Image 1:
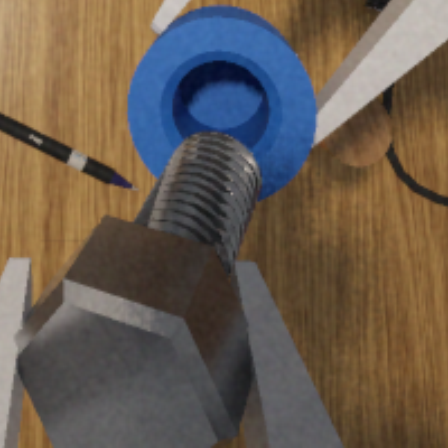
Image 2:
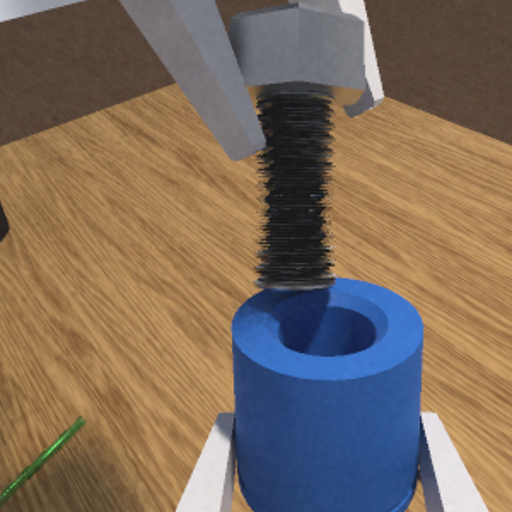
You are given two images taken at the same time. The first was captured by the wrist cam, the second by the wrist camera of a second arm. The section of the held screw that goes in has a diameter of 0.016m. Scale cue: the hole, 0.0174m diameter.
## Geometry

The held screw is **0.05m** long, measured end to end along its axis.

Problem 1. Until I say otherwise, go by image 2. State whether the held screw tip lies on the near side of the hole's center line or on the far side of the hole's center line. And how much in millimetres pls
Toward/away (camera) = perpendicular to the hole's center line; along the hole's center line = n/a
7.6 mm to the far side
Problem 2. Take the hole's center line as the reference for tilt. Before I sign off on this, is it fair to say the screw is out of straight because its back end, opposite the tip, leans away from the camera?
Yes
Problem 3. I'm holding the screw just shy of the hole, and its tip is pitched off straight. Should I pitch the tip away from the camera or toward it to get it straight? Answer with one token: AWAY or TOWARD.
AWAY
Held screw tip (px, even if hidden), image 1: (217, 170)
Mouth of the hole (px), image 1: (220, 111)
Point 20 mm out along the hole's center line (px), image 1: (219, 139)
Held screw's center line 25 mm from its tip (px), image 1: (175, 260)
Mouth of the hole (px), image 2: (327, 320)
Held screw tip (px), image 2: (294, 286)
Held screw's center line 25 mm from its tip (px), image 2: (295, 152)
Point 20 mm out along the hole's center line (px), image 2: (326, 212)
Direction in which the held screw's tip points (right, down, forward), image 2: [0.00, 0.99, -0.13]
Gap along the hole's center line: 2.7 mm
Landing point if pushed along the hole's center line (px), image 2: (295, 299)
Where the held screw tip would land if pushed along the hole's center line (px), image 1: (217, 166)
